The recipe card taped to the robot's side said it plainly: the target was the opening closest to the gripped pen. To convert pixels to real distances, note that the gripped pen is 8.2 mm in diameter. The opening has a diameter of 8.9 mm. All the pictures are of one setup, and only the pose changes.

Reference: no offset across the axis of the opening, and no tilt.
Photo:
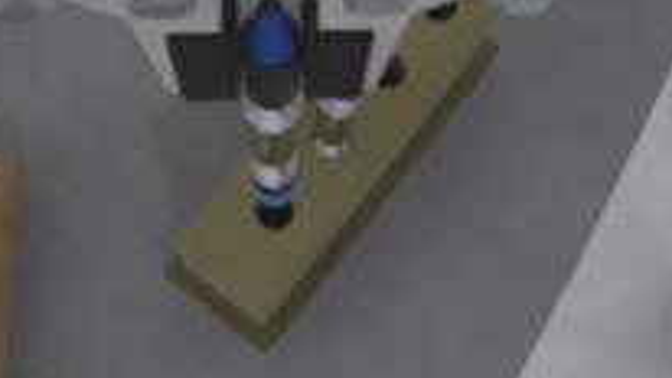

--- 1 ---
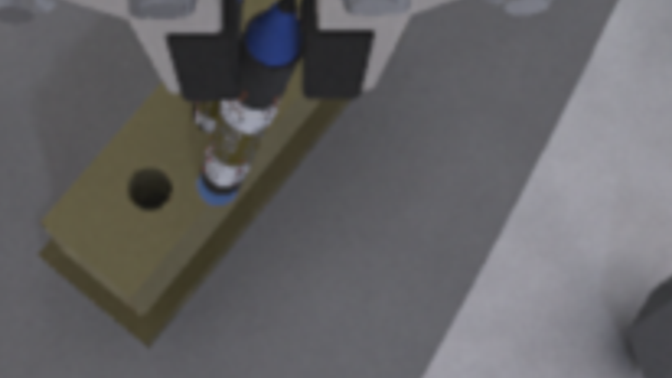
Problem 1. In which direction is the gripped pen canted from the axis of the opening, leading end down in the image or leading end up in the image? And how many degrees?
0°

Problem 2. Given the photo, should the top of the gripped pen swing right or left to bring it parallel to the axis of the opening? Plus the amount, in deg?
left, 5°
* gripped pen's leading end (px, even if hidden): (217, 186)
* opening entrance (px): (150, 188)
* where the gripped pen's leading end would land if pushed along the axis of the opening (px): (217, 188)
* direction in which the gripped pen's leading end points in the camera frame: [-0.15, 0.31, 0.94]

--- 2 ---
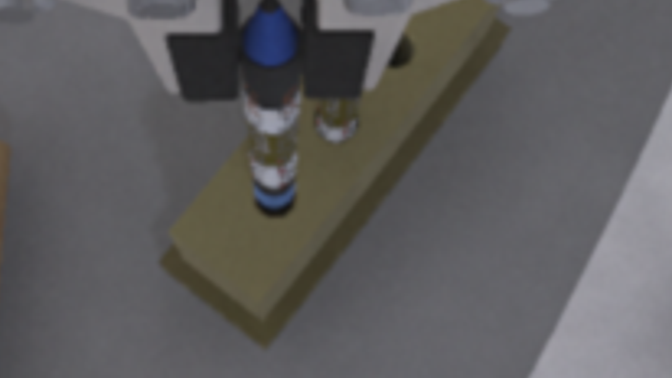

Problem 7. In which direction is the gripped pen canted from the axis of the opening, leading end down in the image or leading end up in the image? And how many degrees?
0°

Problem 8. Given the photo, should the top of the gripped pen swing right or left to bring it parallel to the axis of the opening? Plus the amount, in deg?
0°

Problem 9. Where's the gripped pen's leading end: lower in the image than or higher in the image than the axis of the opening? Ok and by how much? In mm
lower, 0.1 mm
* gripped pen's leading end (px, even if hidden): (274, 187)
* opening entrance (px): (275, 196)
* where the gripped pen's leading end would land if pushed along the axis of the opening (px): (274, 196)
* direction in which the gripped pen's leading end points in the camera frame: [-0.01, 0.31, 0.95]

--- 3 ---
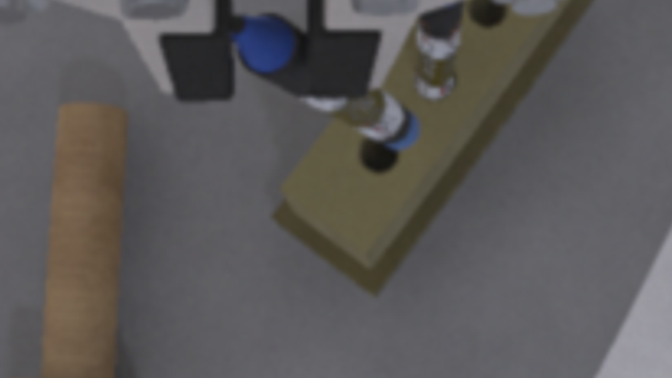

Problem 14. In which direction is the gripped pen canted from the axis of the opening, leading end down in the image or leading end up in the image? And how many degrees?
up, 5°

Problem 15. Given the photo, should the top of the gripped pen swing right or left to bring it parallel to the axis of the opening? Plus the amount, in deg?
right, 11°

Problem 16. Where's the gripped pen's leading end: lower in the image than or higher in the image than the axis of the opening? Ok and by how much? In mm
lower, 0.2 mm
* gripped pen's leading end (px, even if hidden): (400, 129)
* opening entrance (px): (379, 152)
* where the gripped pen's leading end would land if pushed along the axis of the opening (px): (401, 152)
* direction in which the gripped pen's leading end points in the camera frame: [0.29, 0.17, 0.94]

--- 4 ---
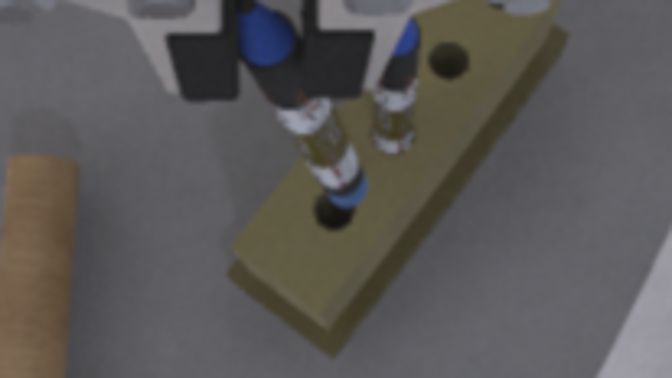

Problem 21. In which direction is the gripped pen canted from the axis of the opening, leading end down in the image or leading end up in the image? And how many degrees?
0°

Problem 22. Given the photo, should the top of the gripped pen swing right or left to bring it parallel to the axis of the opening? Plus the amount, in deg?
right, 5°

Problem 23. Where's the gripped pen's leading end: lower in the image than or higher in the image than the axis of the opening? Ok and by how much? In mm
higher, 1.4 mm
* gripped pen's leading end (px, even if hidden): (348, 187)
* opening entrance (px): (334, 209)
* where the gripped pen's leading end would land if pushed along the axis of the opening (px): (350, 202)
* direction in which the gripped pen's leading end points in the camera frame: [0.17, 0.31, 0.93]

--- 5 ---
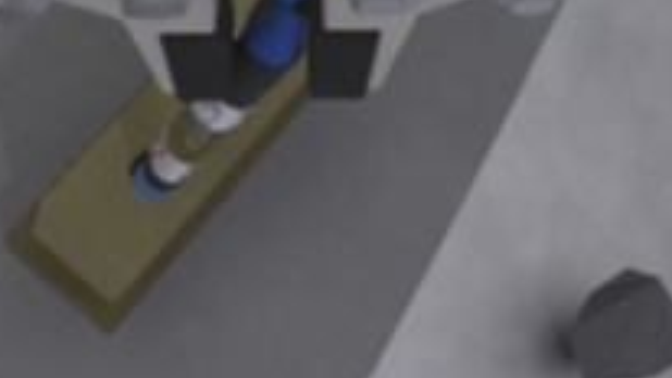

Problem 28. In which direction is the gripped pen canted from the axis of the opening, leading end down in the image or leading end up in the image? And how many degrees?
up, 1°

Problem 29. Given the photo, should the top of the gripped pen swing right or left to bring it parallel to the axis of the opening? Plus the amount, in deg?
left, 2°

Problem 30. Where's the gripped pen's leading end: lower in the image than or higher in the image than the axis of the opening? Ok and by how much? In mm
lower, 2.1 mm
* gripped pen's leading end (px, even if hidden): (153, 181)
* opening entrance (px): (153, 171)
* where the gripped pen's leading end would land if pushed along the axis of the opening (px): (153, 181)
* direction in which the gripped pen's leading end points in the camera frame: [-0.30, 0.29, 0.91]

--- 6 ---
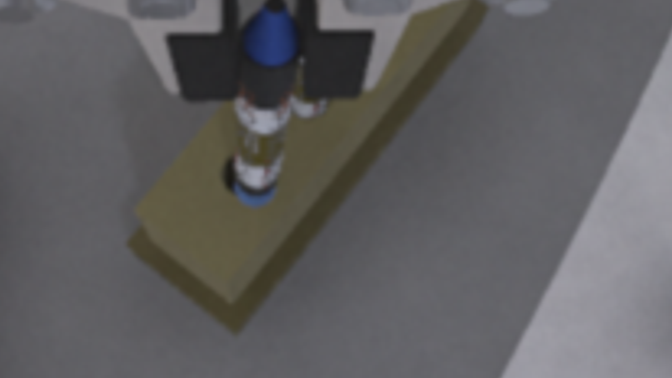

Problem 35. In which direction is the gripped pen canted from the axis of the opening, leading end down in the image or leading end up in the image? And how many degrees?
0°

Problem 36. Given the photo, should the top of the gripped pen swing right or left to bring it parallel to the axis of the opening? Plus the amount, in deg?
left, 2°

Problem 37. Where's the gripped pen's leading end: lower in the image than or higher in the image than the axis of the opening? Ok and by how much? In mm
lower, 3.0 mm
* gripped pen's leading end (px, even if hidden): (255, 187)
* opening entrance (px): (244, 173)
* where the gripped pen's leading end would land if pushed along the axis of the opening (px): (255, 187)
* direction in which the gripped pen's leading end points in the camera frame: [-0.06, 0.31, 0.95]

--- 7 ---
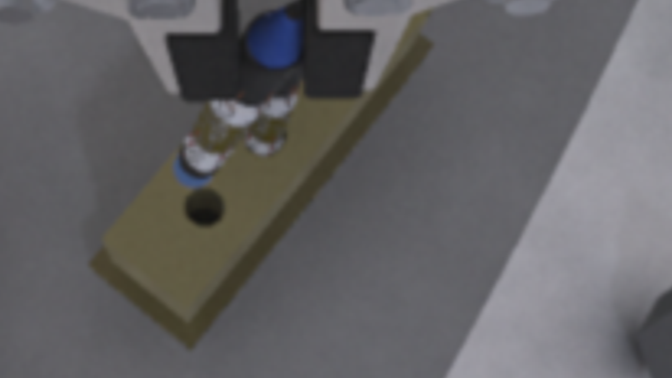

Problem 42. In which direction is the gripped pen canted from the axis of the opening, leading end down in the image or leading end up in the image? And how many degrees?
up, 2°

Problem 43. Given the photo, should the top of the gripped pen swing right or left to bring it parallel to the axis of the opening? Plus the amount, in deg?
left, 7°

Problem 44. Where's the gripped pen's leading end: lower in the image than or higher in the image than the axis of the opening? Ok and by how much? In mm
higher, 4.2 mm
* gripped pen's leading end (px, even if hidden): (193, 168)
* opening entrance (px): (204, 206)
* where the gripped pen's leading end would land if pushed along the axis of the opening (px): (192, 187)
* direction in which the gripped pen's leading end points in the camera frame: [-0.21, 0.26, 0.94]
